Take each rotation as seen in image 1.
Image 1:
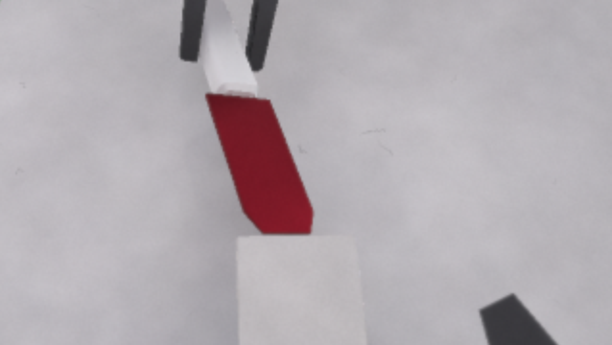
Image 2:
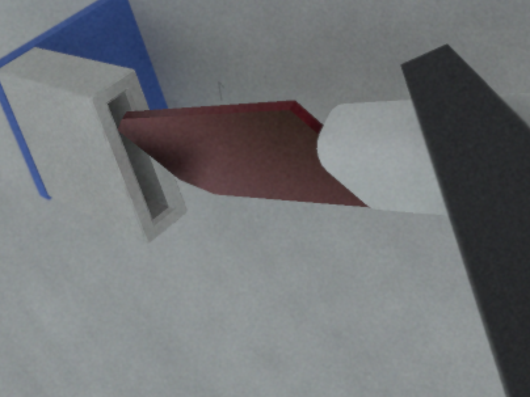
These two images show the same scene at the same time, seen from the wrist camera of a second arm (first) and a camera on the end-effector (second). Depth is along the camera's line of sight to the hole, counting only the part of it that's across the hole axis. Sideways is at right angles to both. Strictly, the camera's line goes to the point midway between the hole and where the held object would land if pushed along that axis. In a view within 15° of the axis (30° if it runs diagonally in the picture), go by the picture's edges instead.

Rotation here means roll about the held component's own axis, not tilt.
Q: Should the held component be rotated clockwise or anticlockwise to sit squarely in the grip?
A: anticlockwise
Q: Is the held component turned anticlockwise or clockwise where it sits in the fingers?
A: clockwise
